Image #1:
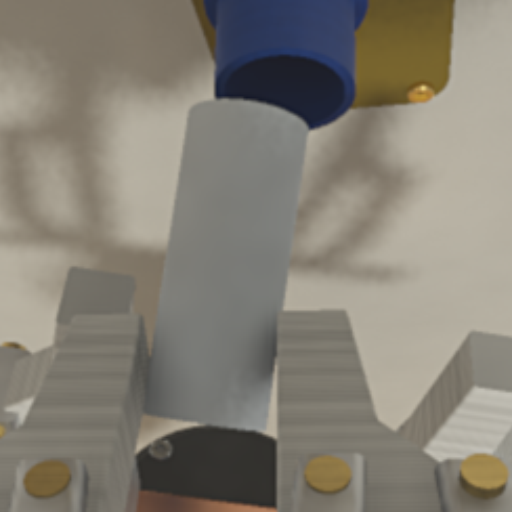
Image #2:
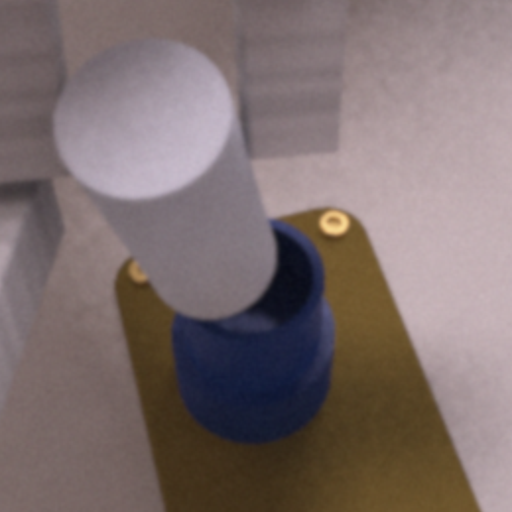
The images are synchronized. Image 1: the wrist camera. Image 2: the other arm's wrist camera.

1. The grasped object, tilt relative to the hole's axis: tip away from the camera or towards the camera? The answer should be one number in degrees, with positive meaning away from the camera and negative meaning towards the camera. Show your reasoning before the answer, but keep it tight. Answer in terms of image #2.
Tip at (212, 256)
30 mm back along its center line: (166, 164)
If it were straight, that would be at (197, 103)
The difference has a component of 52.2 px towards the camera
At about 7.26 px/mm, that's 52.2 / 7.26 = 7.2 mm
Its rear end leans asin(7.2 / 30) = 14° that way, so its tip points away from the camera
Answer: 14
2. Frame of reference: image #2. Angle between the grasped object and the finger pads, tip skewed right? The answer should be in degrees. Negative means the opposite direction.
9
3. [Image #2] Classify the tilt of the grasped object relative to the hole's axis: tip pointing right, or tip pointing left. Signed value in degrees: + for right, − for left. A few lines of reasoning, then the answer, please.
Tip at (212, 256)
30 mm back along its center line: (166, 164)
If it were straight, that would be at (197, 103)
The difference has a component of 33.8 px left
At about 9.62 px/mm, that's 33.8 / 9.62 = 3.5 mm
Its rear end leans asin(3.5 / 30) = 7° that way, so its tip points right
Answer: 7
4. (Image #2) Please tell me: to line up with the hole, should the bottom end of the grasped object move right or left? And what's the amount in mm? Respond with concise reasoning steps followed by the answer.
Tip at (212, 256), hole at (251, 276)
Gap along the axis ≈ 5.1 mm
Pushed straight in, it lands at (214, 277)
Its miss has a component of 37.1 px left
Scale that way ≈ 7.49 px/mm
Offset = 37.1 / 7.49 = 5.0 mm
Answer: Right, 5.0 mm
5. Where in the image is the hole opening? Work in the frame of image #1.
(284, 94)
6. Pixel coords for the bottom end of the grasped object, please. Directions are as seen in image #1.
(248, 123)
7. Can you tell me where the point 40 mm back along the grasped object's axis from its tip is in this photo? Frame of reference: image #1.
(205, 412)
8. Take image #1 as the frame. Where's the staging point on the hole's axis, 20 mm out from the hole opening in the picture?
(283, 223)
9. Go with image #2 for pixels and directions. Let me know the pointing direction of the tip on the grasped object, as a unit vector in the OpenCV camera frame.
[0.03, 0.38, 0.92]
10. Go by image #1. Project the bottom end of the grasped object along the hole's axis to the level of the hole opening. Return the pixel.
(249, 91)
